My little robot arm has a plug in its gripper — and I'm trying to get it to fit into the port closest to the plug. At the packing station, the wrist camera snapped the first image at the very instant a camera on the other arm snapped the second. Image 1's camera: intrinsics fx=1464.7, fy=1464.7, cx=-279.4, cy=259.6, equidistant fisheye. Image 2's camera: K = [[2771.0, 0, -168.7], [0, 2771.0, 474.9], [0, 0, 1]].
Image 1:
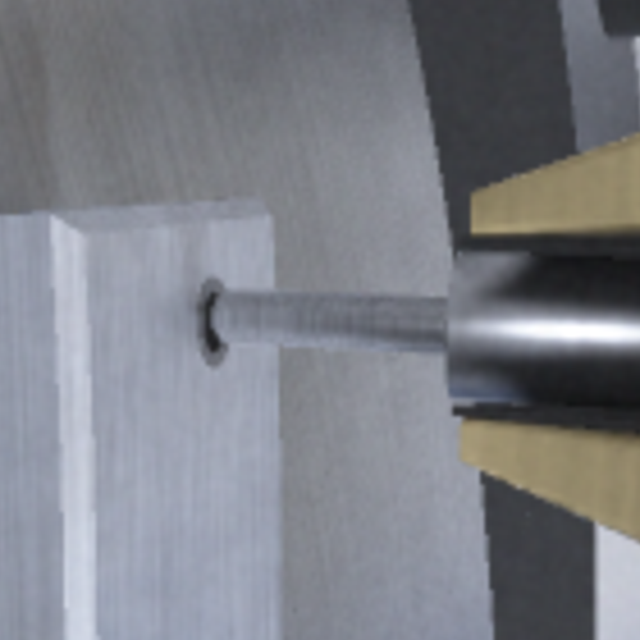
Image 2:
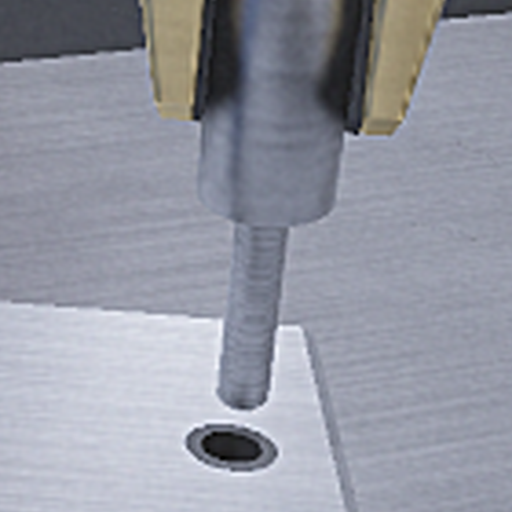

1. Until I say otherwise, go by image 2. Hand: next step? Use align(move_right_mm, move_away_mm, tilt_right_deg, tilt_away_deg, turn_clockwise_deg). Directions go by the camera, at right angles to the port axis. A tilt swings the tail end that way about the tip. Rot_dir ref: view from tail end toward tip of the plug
align(-0.2, -3.9, 3, 4, 0)

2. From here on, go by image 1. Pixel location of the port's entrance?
(214, 322)

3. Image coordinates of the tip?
(218, 315)

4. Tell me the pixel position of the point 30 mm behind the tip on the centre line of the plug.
(623, 333)

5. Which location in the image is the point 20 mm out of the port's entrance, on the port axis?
(466, 319)

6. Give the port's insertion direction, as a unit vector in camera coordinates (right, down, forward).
[-0.74, 0.03, 0.67]

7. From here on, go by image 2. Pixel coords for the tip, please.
(241, 401)

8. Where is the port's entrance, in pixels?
(231, 447)

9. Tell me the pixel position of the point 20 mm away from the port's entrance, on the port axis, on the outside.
(272, 207)

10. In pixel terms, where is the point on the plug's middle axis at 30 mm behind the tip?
(282, 41)

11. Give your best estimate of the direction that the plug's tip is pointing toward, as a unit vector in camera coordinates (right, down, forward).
[-0.01, 0.82, 0.57]

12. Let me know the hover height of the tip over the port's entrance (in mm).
2 mm

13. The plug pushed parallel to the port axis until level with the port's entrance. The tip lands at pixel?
(237, 423)

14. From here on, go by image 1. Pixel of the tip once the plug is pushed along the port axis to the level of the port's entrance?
(194, 315)

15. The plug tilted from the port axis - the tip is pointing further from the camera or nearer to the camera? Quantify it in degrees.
Nearer, 4°

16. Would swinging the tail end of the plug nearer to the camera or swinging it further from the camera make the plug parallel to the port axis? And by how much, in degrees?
Nearer, 4°

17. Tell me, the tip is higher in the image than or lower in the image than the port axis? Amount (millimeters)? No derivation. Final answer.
0 mm
